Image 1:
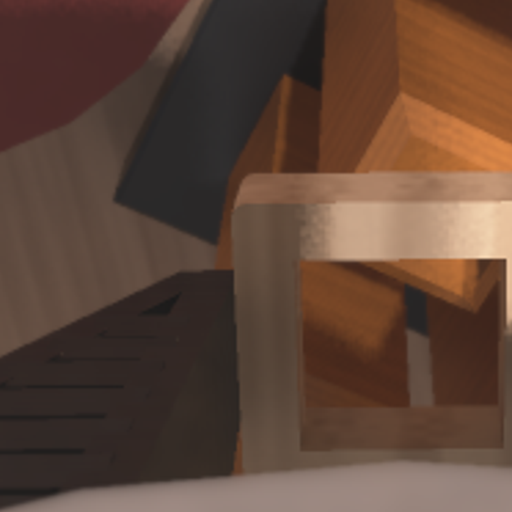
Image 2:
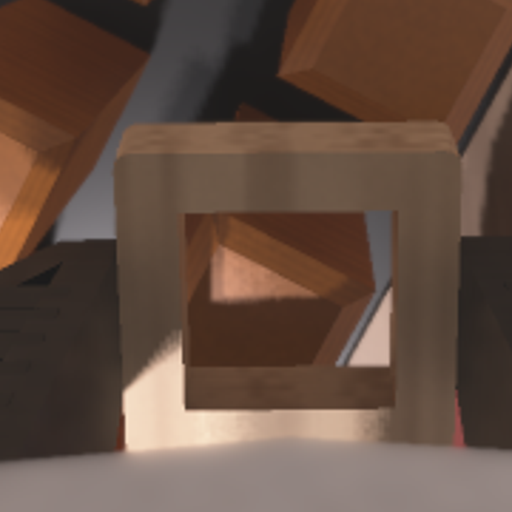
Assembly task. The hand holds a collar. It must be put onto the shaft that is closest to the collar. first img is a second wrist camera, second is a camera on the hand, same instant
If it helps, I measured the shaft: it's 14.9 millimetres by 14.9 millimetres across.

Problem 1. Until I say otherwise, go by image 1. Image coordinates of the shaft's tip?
(440, 218)

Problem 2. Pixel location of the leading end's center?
(401, 318)

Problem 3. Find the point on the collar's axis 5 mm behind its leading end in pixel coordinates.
(401, 344)

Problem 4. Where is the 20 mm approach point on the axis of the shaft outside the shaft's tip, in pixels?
(453, 357)

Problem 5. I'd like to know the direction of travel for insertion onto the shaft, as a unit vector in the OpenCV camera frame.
[-0.05, -0.48, 0.88]

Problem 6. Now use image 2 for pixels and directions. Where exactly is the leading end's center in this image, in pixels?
(289, 273)

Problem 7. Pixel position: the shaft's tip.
(249, 335)

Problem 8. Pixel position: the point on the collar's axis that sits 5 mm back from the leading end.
(289, 300)

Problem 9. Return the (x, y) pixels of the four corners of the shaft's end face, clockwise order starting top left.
(219, 244), (342, 307), (278, 424), (156, 363)

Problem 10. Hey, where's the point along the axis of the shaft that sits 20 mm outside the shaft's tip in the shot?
(237, 418)

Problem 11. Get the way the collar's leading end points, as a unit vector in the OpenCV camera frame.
[-0.03, -0.34, 0.94]

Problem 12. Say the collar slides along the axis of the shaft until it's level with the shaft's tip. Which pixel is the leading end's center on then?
(290, 259)

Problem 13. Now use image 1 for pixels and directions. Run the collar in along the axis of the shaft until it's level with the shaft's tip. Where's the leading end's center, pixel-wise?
(399, 286)

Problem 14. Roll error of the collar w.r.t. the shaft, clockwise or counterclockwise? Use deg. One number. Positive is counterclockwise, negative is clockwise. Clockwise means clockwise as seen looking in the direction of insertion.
28

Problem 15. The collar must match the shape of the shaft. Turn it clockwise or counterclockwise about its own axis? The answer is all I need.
Clockwise

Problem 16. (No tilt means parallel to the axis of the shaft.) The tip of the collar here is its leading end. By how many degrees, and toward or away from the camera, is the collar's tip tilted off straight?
9 degrees, away from the camera.

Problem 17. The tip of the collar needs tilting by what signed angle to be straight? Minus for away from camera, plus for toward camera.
+9°

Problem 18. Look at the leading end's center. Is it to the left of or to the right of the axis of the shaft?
Left

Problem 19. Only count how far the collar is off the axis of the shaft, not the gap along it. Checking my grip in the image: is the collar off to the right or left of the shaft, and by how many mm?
Left, 3.6 mm

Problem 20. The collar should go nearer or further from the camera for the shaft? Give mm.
Nearer, 6.0 mm.
